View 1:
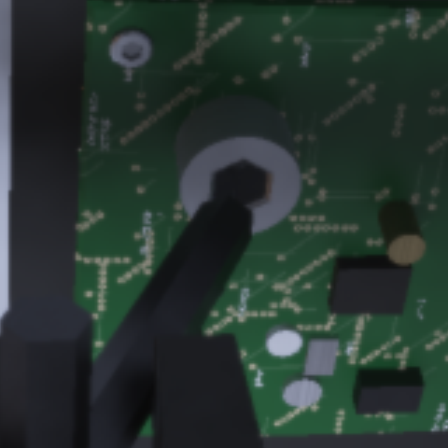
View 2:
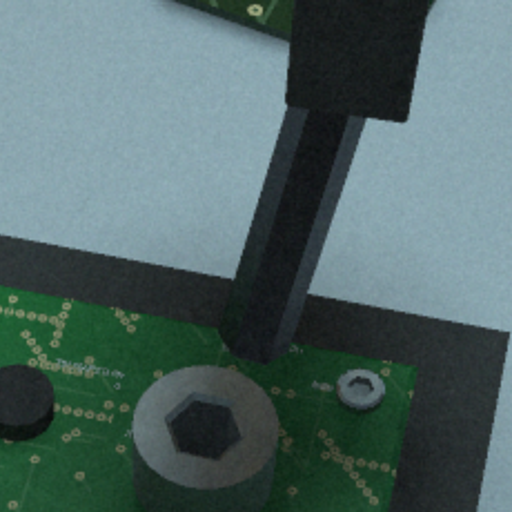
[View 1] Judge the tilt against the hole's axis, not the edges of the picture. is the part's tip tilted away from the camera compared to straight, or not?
yes
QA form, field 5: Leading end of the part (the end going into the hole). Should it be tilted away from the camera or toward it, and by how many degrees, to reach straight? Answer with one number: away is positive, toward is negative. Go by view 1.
-13°
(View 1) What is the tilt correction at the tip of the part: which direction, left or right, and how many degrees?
Left, 19°
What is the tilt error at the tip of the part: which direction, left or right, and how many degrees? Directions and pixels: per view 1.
Right, 19°
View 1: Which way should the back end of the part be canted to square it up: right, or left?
It should be canted right.
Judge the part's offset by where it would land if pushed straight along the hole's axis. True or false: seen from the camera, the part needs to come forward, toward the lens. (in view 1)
False
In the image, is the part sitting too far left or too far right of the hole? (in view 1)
Left
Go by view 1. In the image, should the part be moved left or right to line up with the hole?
Right
